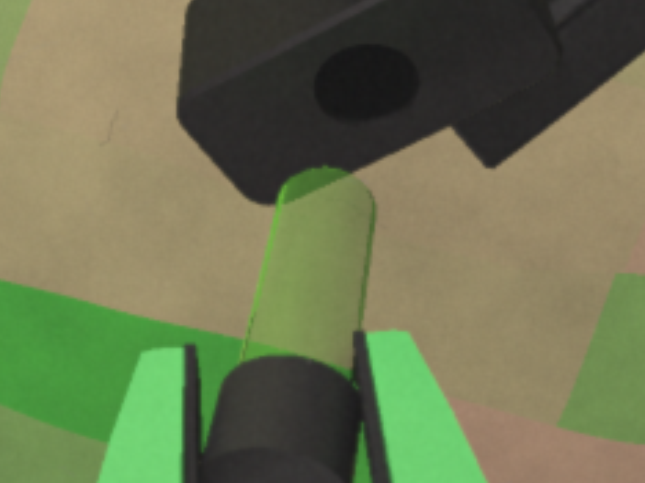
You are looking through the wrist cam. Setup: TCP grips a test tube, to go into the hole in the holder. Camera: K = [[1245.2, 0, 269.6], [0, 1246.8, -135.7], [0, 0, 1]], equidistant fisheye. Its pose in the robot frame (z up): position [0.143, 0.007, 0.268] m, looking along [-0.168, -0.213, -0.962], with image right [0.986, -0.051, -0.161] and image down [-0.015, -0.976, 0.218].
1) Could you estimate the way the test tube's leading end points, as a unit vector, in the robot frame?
[-0.01, 0.15, -0.99]
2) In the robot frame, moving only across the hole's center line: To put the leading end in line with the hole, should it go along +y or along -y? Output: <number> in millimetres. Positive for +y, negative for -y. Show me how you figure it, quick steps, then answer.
Move right ≈ 5.5 mm, along [0.99, 0.04, -0.14]
Move to the far side ≈ -7.5 mm, along [0.00, -0.96, -0.27]
y: 5.5 × 0.04 + -7.5 × -0.96 = 7.4 mm
=> 7.4
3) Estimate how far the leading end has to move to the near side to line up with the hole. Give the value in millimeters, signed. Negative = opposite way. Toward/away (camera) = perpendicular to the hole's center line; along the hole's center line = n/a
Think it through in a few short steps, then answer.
Leading end at (327, 203), hole at (366, 86)
Gap along the axis ≈ 11.3 mm
Pushed straight in, it lands at (324, 139)
Its miss has a component of 48.9 px to the far side
Scale that way ≈ 6.48 px/mm
Offset = 48.9 / 6.48 = 7.5 mm
=> 7.5
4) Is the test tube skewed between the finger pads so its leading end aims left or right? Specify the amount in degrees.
Right, 11 deg
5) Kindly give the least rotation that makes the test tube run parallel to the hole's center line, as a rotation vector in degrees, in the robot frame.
[7, 8, 1]
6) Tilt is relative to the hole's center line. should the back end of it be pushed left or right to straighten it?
right
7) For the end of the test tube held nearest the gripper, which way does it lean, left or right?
left
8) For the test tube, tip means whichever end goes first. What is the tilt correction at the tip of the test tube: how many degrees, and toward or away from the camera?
7° toward the camera
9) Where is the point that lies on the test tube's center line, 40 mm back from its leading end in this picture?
(278, 469)
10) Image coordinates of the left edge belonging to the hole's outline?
(313, 91)
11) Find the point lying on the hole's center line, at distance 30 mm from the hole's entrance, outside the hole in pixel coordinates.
(386, 274)
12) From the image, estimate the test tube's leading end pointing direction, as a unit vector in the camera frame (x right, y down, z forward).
[0.15, -0.37, 0.92]
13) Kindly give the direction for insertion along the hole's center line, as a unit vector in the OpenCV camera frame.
[0.00, -0.47, 0.88]
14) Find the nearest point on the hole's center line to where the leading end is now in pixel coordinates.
(373, 150)
